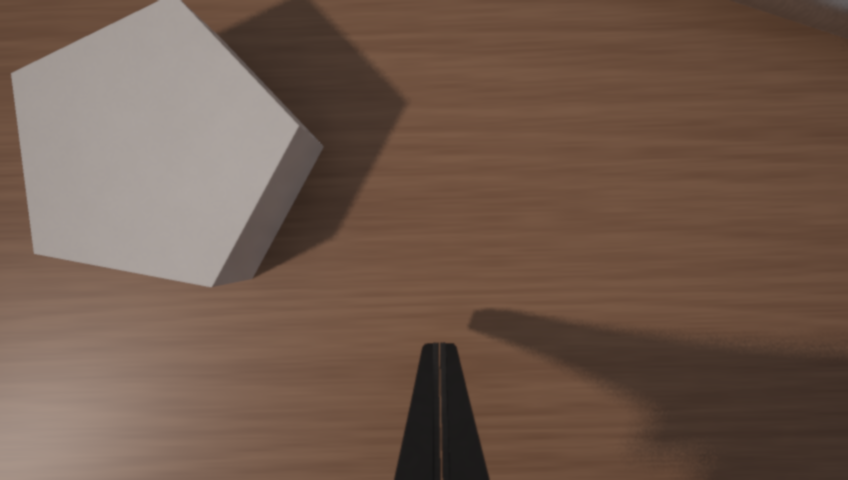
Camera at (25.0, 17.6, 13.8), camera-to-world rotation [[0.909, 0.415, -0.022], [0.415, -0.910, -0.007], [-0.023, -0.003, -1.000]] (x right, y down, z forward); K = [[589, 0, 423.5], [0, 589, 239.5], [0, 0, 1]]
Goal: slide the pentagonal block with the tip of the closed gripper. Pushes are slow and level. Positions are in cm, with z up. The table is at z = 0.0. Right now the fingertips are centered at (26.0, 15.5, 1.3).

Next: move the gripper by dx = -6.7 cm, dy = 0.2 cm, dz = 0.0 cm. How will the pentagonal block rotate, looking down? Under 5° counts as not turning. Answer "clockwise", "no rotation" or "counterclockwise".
clockwise

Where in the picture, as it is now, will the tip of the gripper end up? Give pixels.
(162, 209)

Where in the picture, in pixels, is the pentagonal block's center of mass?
(174, 155)
